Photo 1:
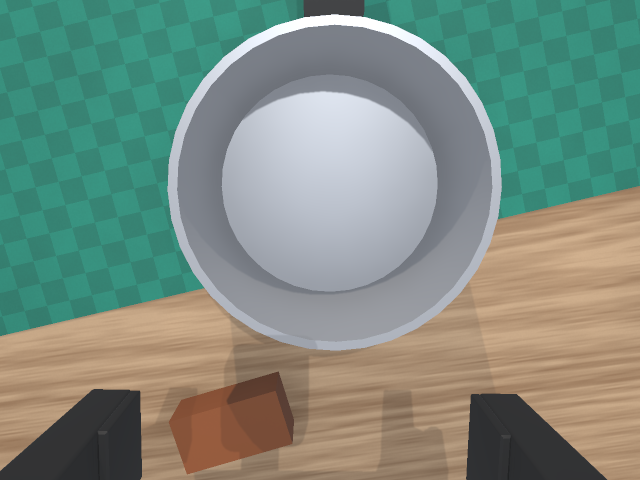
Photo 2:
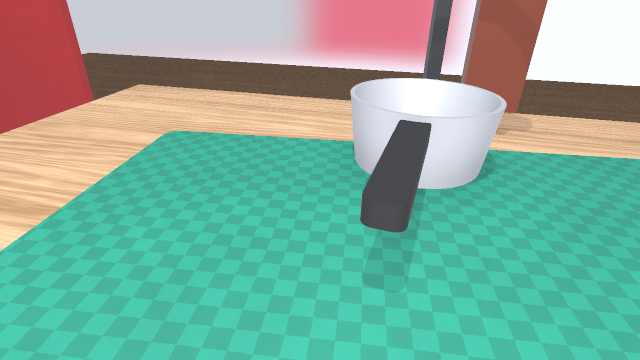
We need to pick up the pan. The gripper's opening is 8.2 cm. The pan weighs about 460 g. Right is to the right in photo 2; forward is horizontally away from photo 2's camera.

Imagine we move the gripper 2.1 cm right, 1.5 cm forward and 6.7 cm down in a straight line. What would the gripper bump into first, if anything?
Nothing
